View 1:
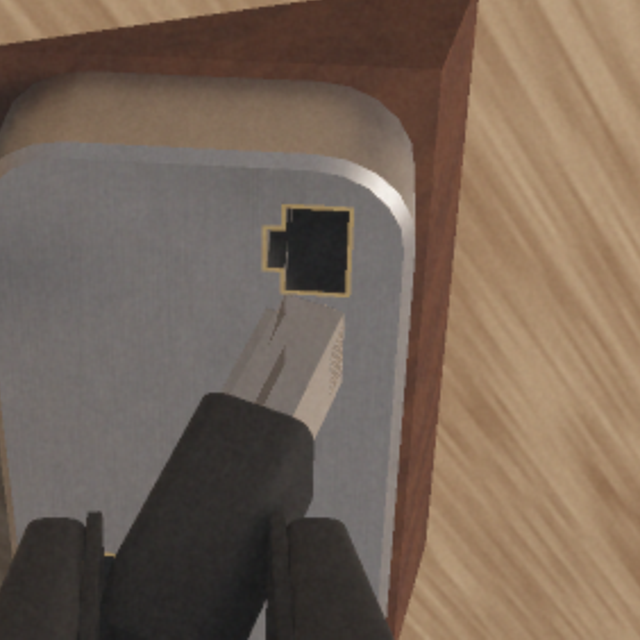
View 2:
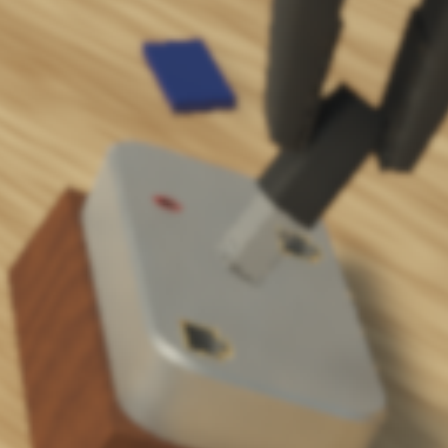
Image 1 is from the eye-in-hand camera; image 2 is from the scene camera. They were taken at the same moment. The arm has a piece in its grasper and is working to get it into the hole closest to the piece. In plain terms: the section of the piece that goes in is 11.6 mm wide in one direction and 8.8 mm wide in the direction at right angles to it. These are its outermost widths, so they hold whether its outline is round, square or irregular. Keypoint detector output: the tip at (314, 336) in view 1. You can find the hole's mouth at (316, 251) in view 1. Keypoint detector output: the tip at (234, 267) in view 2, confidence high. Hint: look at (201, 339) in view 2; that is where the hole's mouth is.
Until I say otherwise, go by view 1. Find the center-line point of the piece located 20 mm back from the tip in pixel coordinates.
(240, 484)
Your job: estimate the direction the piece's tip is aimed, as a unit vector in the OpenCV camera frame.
[0.42, -0.61, 0.67]
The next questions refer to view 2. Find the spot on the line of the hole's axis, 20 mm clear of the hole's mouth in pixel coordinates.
(239, 253)
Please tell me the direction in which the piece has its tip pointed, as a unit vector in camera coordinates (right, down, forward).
[-0.62, 0.75, 0.24]
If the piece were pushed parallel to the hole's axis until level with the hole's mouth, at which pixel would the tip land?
(200, 344)
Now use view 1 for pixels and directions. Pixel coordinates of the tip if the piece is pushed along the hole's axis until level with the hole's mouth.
(321, 235)
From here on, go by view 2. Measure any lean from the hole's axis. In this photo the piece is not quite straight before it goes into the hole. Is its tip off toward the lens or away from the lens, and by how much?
Toward the lens, 14°
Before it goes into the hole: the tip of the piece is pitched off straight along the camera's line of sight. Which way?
Toward the lens
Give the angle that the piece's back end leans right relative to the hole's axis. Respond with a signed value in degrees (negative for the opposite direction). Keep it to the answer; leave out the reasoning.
+15
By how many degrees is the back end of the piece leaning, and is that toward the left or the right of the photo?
15°, toward the right.
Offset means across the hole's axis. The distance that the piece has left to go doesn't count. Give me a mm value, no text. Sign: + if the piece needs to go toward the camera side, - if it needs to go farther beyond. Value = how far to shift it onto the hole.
-2.5
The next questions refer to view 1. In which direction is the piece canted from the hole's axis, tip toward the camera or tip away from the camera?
Toward
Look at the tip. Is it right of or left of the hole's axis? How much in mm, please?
0.5 mm right
